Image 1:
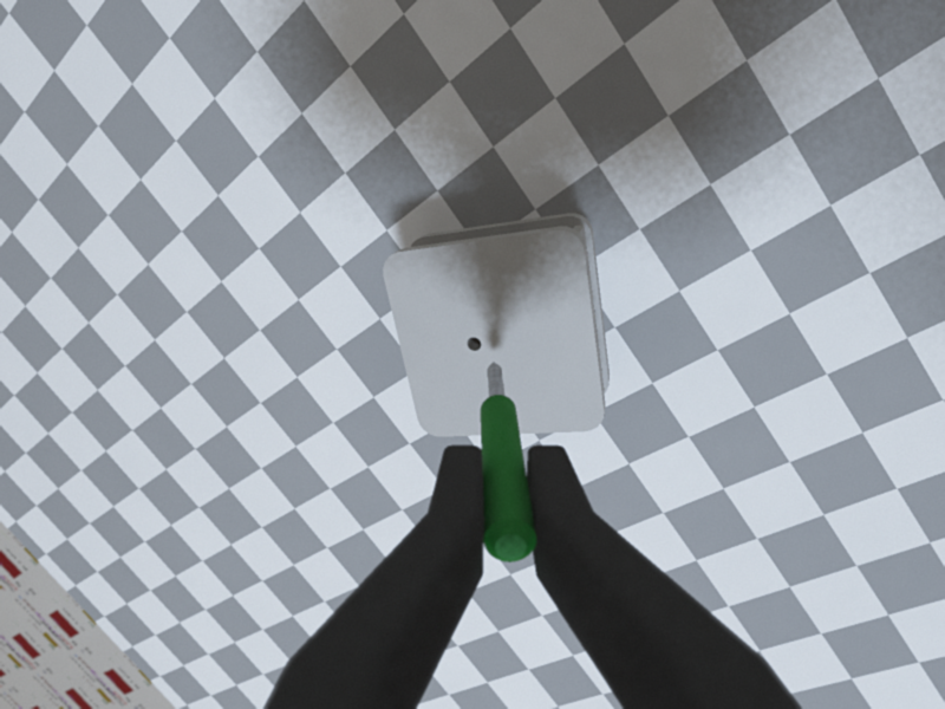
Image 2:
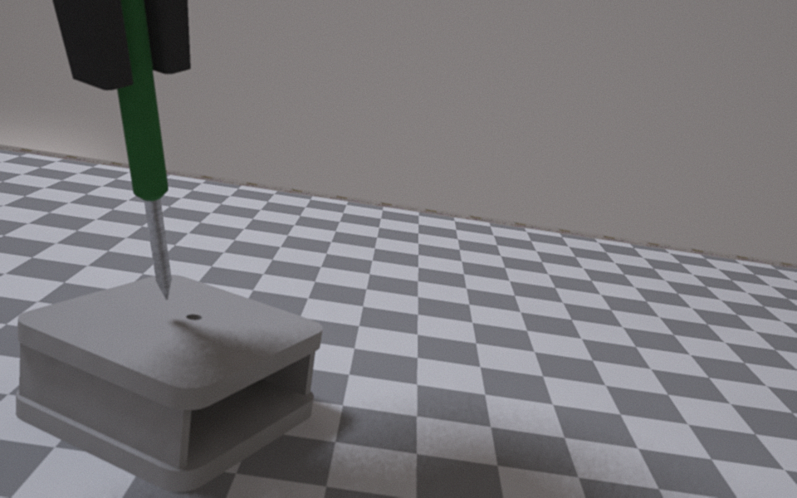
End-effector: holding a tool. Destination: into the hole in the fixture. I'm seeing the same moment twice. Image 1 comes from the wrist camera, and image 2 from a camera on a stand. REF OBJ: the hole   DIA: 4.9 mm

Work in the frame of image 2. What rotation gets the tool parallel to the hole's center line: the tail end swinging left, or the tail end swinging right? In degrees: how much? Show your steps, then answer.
Tip at (166, 299)
50 mm back along its center line: (144, 143)
If it were straight, that would be at (179, 134)
The difference has a component of 32.8 px left
At about 3.76 px/mm, that's 32.8 / 3.76 = 8.7 mm
Its tail end leans asin(8.7 / 50) = 10° that way, so its tip points right
So: 10° right

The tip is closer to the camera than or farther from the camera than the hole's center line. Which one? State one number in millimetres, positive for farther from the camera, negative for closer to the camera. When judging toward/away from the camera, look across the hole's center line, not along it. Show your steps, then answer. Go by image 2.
Image 2: tip at (166, 299), hole at (194, 317)
Image 1: tip at (493, 362), hole at (474, 344)
Let g be the gap along the axis, d the offset away from image 2's camera, and s the offset to the right in image 2
s ≈ -8.4 mm
In image 2 it looks 4.8 mm out along the axis: 0.93 g + 0.37 d + 0.01 s = 4.8
In image 1 it looks 1.2 mm out along the axis: 0.44 g + 0.89 d - 0.09 s = 1.2
Solving: g = 6.3 mm, d = -2.6 mm
So: -2.6

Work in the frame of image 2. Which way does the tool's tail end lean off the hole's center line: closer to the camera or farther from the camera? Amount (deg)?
12° closer
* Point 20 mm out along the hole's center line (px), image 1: (457, 367)
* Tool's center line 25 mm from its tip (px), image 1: (496, 394)
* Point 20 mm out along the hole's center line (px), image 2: (199, 255)
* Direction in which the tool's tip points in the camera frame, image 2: [-0.02, 0.87, 0.49]
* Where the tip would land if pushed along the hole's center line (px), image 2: (165, 318)
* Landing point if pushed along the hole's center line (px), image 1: (498, 355)
